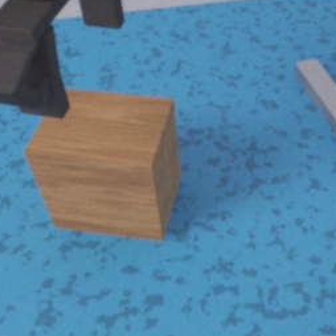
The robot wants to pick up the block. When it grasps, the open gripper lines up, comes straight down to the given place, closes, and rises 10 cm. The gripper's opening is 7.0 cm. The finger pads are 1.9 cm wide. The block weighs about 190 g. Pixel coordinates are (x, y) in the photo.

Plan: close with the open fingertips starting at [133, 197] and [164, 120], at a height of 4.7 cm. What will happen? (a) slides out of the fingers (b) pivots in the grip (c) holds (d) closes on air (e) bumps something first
c
